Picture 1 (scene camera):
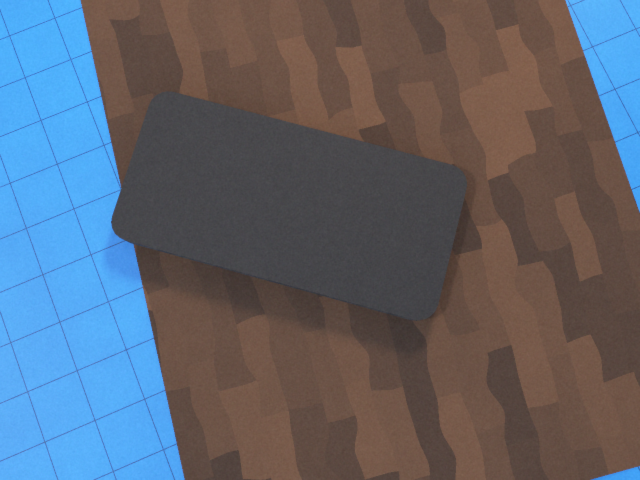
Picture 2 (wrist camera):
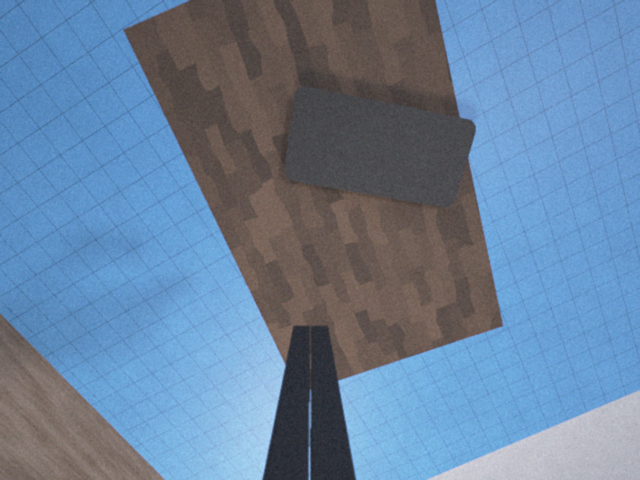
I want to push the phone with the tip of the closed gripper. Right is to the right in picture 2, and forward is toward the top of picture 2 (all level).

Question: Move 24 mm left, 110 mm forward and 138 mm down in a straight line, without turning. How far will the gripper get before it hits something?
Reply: All the way
